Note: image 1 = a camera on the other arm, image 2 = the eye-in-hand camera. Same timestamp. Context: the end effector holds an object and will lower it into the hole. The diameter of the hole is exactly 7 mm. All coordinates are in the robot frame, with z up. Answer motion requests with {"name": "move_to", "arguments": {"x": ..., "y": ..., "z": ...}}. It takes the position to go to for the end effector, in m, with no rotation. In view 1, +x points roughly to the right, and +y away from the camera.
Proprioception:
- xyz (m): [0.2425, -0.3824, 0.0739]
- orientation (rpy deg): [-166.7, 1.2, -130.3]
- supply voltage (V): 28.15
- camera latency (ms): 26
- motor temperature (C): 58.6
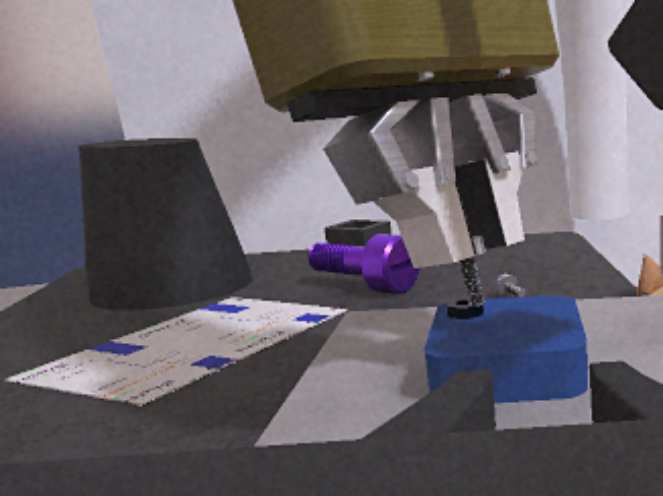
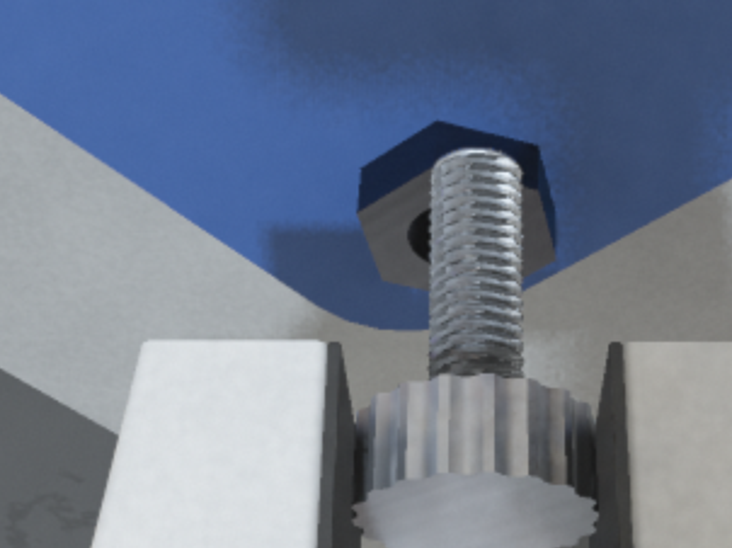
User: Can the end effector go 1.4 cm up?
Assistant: {"name": "move_to", "arguments": {"x": 0.2425, "y": -0.3824, "z": 0.0879}}

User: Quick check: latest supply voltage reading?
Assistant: 28.15 V
